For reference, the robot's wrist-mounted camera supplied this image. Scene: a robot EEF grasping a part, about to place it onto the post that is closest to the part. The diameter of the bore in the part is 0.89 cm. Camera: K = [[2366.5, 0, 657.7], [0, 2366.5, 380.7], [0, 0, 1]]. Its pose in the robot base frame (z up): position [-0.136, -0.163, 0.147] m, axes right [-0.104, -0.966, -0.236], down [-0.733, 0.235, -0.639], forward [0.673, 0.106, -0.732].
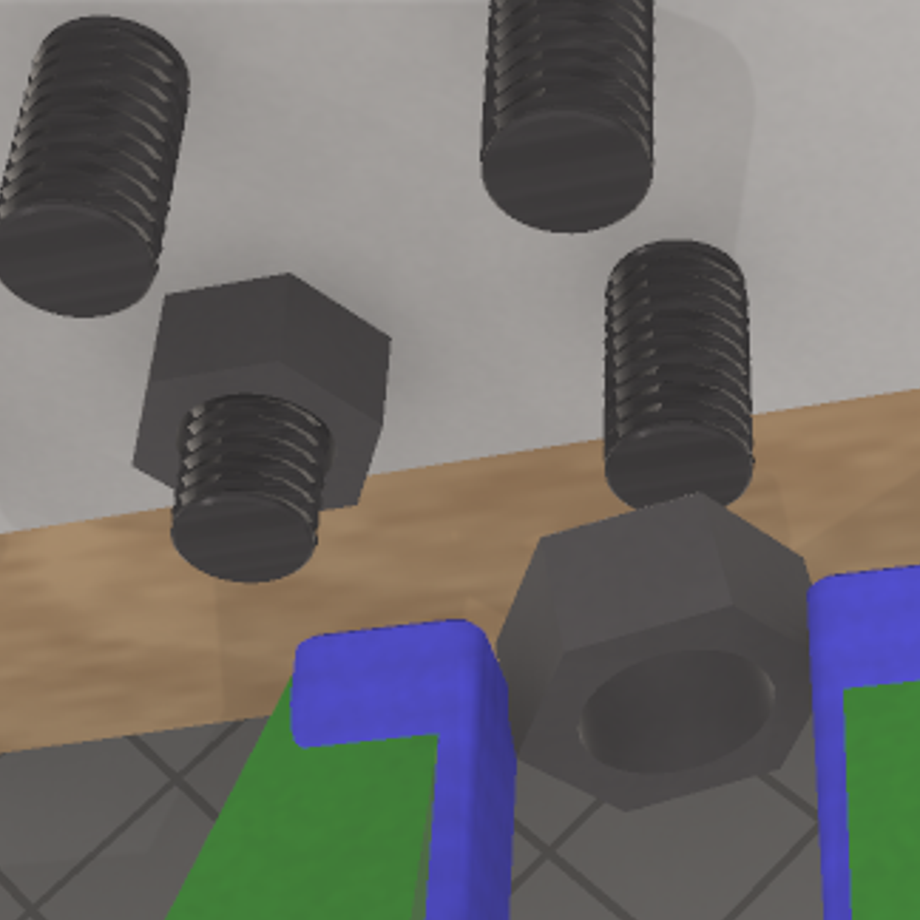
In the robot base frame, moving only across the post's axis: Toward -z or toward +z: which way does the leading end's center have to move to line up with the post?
-z

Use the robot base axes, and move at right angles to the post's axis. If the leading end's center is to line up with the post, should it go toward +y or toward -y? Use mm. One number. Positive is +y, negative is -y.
0.0

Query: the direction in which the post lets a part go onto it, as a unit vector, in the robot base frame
[0.99, -0.10, 0.00]

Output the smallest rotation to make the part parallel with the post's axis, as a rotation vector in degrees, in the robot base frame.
[0, -1, -11]

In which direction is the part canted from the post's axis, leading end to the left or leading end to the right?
Left

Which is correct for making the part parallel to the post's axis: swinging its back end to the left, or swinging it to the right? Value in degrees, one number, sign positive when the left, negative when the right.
+11

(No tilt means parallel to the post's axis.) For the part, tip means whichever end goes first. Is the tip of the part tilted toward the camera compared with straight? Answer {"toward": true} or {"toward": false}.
{"toward": false}

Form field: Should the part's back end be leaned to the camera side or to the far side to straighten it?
The back end should be leaned 3° to the far side.

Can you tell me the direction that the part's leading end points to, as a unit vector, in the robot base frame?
[1.00, 0.09, -0.01]

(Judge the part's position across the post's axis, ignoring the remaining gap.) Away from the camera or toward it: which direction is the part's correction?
Away from the camera.

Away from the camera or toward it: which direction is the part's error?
Toward the camera.
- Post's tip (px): x=678, y=475
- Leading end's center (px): x=647, y=596
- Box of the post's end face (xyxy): [605, 428, 752, 520]
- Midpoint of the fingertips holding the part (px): x=658, y=647
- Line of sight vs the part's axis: 51 degrees
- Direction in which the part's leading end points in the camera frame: [-0.19, -0.70, 0.69]
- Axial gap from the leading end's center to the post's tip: 12.5 mm
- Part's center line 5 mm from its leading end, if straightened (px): x=647, y=686
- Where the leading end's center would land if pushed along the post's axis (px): x=647, y=391
